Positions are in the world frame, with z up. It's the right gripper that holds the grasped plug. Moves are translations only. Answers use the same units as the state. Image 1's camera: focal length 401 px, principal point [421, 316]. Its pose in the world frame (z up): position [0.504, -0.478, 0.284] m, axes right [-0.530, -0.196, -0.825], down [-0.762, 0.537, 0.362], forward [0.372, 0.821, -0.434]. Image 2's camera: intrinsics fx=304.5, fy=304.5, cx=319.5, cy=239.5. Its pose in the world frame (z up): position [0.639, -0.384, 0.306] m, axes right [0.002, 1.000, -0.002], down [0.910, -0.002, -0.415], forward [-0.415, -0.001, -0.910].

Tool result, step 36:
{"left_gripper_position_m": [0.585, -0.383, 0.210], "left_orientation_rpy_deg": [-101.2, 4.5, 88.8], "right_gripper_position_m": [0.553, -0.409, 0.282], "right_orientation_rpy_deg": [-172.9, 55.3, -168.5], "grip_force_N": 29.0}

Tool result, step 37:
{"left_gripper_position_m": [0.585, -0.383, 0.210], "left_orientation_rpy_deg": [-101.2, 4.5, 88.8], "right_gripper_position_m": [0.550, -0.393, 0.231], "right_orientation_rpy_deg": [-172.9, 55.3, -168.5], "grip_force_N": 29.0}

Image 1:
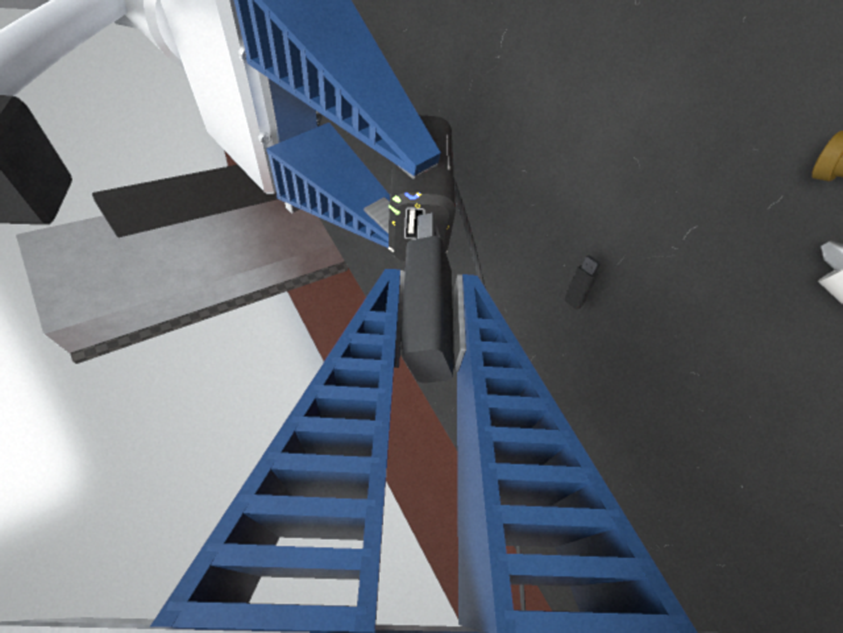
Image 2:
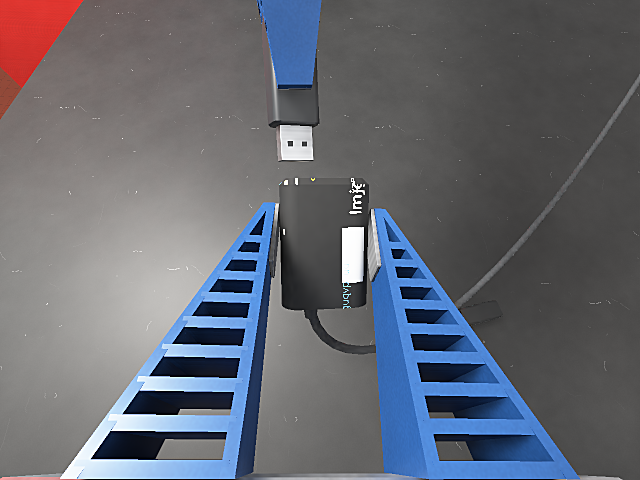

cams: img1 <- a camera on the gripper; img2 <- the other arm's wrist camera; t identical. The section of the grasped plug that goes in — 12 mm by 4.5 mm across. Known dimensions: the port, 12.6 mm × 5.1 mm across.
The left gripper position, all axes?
[0.585, -0.383, 0.210]

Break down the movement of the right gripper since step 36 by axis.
[-0.003, 0.016, -0.051]
